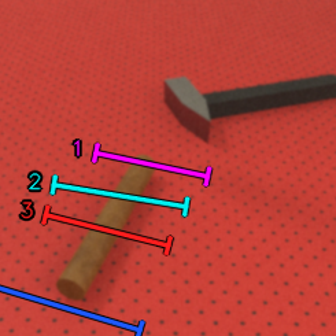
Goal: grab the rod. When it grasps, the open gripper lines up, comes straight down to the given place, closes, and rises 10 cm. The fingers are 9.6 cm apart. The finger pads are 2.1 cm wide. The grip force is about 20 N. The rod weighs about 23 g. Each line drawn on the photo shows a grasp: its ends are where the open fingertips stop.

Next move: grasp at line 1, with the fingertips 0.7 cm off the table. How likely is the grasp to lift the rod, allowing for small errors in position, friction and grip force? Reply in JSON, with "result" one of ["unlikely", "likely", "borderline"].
{"result": "likely"}
